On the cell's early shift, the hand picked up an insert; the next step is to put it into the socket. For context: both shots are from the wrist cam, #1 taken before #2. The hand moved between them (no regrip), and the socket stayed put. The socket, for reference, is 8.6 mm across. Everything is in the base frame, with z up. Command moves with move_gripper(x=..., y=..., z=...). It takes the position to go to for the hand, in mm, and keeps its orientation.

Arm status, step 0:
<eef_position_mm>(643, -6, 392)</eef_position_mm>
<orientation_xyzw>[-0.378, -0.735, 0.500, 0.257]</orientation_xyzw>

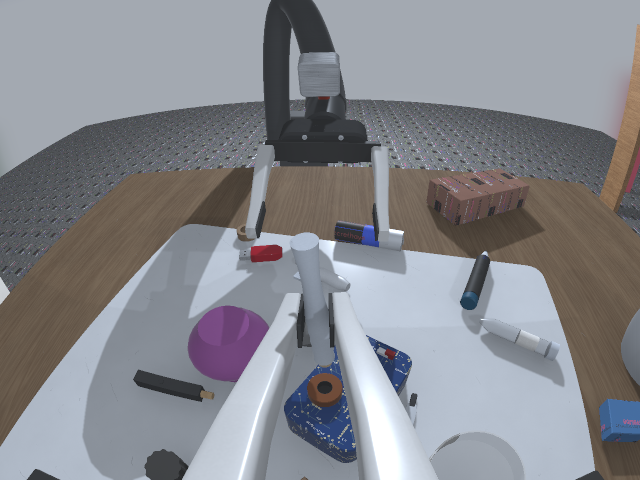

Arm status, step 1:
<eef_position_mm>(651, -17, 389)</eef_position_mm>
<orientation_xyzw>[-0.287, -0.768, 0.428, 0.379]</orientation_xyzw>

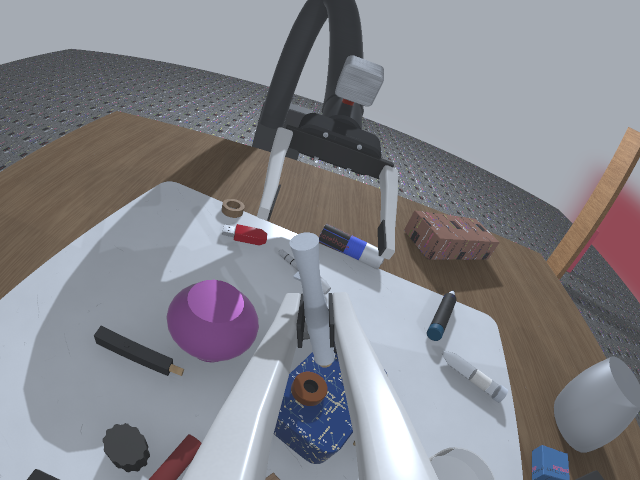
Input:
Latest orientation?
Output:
[-0.287, -0.768, 0.428, 0.379]
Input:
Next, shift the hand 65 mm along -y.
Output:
move_gripper(x=651, y=-82, z=389)
